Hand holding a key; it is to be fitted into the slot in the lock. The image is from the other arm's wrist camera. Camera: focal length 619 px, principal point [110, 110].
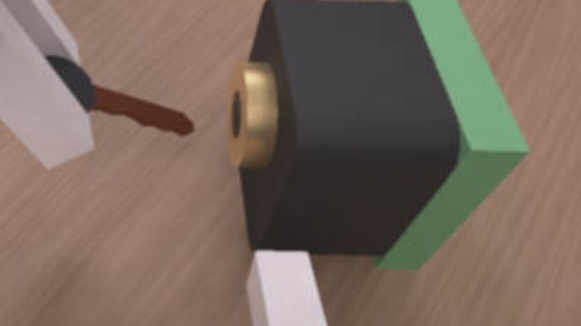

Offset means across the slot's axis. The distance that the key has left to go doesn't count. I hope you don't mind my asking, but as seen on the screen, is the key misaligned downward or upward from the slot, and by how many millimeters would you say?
Downward, 4 mm
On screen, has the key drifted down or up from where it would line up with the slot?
Down
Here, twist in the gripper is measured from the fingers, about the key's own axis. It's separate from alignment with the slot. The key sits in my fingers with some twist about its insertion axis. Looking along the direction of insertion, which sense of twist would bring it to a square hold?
Counterclockwise
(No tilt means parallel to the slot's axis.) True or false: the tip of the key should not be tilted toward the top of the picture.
False
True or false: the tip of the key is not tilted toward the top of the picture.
True
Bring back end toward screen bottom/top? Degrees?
Toward screen bottom, 14°
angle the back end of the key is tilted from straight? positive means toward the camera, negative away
+25°
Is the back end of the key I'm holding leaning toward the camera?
Yes.
